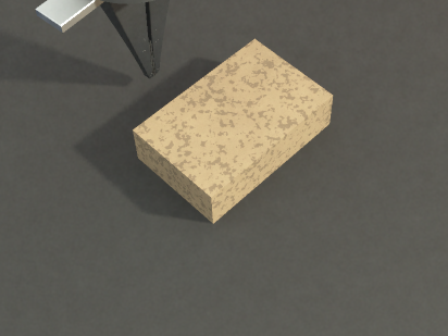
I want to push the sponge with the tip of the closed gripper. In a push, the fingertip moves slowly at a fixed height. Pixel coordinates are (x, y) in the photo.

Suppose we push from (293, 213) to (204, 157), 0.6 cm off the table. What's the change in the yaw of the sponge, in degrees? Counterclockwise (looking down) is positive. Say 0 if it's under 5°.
-25
